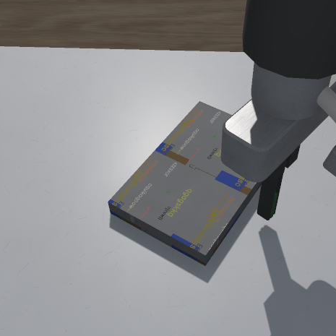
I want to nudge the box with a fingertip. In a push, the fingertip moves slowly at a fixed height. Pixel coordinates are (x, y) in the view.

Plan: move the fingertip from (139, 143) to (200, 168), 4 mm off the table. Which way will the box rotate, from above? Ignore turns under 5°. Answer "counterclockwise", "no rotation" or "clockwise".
clockwise
